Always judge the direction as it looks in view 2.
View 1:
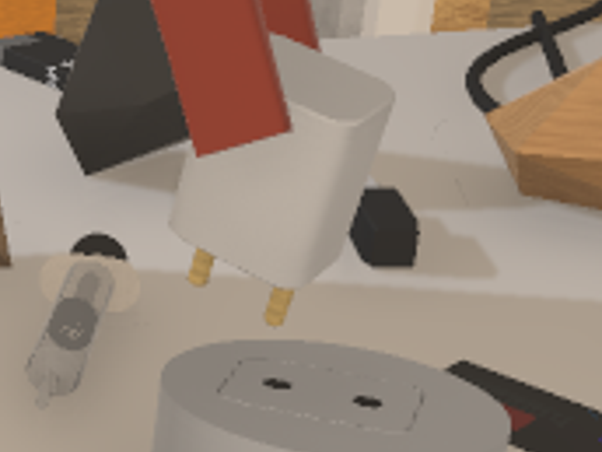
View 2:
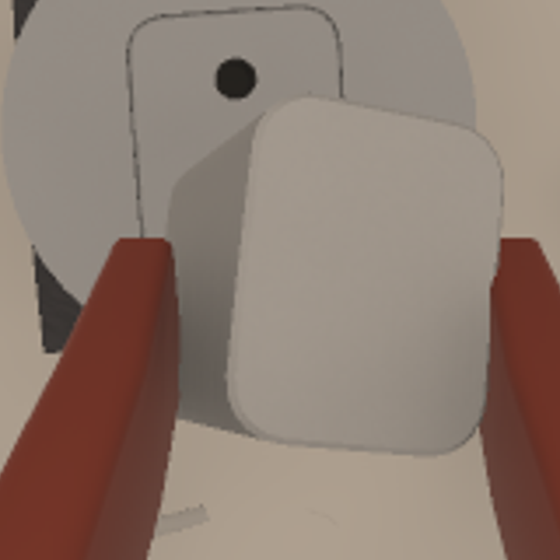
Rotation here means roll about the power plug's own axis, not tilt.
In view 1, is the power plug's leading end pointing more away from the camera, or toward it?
Away

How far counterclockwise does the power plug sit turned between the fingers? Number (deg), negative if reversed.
-6
